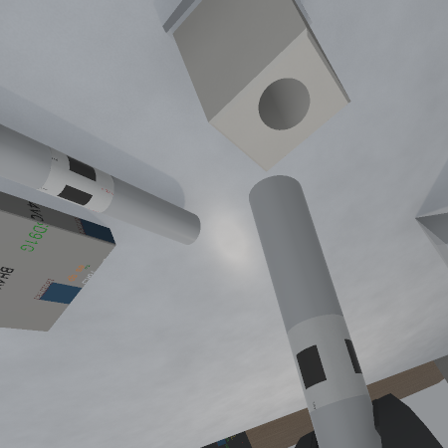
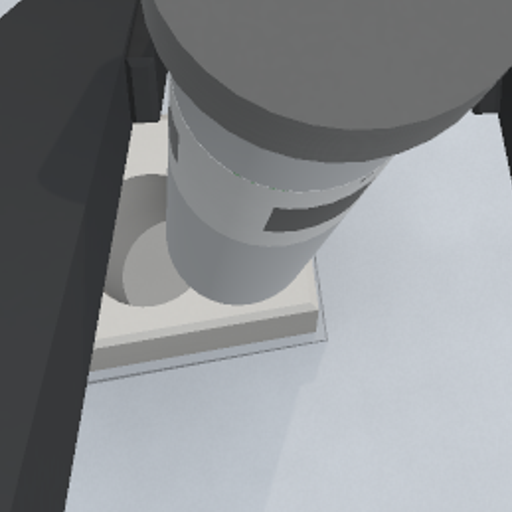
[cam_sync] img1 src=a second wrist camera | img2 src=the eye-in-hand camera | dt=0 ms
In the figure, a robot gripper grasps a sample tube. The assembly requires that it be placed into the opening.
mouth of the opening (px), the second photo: (148, 239)
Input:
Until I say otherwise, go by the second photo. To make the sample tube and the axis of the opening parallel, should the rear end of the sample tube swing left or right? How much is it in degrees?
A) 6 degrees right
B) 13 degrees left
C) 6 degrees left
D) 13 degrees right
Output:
C
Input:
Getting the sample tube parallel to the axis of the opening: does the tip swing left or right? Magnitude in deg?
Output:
right, 6 degrees
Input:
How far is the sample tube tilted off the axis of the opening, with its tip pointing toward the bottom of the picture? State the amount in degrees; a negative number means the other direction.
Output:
1
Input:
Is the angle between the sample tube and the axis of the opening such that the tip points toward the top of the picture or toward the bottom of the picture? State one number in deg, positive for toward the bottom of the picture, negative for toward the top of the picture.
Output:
1
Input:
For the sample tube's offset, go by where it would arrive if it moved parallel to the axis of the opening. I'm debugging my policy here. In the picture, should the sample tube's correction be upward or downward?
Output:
Upward
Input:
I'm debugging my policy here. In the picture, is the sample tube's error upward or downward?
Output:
Downward
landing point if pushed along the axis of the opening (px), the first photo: (244, 122)
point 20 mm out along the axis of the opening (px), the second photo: (134, 223)
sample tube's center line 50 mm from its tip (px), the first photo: (306, 297)
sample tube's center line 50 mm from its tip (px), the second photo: (263, 165)
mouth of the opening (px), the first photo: (284, 105)
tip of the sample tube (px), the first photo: (275, 193)
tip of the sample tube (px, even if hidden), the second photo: (239, 229)
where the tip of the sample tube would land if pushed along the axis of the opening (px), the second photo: (250, 262)
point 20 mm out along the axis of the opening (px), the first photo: (300, 137)
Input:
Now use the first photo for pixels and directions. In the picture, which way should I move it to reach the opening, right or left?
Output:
right
